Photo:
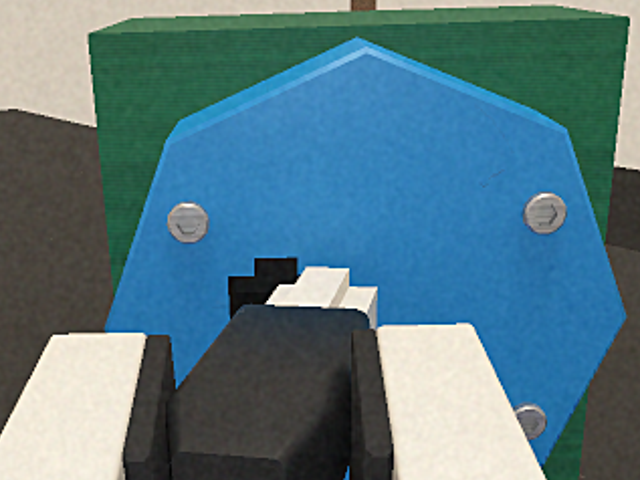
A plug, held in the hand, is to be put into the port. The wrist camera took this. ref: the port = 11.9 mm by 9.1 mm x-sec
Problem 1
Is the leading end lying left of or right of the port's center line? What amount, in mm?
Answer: 6.2 mm right
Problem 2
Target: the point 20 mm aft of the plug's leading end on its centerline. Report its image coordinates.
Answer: [294, 376]
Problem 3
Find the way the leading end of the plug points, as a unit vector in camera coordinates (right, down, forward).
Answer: [0.22, -0.41, 0.89]
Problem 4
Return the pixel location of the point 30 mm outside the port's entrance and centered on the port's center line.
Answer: [274, 400]
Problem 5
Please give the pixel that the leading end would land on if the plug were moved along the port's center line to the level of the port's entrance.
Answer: [326, 298]
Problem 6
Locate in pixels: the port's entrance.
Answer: [276, 302]
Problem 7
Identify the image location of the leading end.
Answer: [328, 311]
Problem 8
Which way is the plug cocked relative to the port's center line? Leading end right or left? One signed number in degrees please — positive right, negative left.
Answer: +12
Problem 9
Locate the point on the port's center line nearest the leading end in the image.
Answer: [276, 315]
